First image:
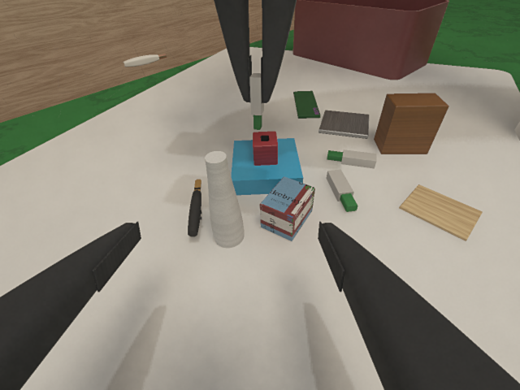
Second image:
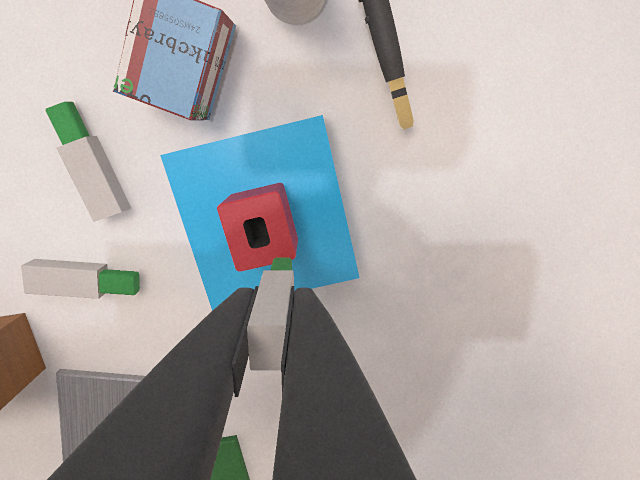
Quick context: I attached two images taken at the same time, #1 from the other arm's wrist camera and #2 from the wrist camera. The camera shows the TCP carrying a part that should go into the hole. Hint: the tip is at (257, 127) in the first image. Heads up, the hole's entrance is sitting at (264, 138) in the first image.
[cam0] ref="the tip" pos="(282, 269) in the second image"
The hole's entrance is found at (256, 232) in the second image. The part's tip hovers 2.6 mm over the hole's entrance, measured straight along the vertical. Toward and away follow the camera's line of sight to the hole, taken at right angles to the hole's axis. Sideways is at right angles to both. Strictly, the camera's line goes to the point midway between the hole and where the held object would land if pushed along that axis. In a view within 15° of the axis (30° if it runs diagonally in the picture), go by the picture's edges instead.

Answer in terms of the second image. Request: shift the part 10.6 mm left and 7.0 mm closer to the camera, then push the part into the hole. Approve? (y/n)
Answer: No. Swing the part's rear end 5 degrees closer to the camera, pivoting on its tip. Turn it 13 degrees counterclockwise, as seen from its rear end. Then make that move, and push it straight in.
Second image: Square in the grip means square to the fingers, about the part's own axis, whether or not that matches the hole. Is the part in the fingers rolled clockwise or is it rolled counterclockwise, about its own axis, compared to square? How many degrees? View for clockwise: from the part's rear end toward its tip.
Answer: 0 degrees
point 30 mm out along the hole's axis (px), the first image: (263, 99)
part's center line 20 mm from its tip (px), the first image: (257, 102)
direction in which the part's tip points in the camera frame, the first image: [0.02, 0.79, 0.61]
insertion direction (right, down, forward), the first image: [0.04, 0.74, 0.67]
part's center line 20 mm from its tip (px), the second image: (276, 303)
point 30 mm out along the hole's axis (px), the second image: (238, 268)
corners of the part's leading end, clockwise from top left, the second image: (272, 256), (292, 256), (292, 282), (273, 282)
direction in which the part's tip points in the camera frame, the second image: [0.00, -0.35, 0.94]
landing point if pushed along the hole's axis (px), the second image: (283, 266)
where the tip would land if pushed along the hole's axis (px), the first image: (258, 130)
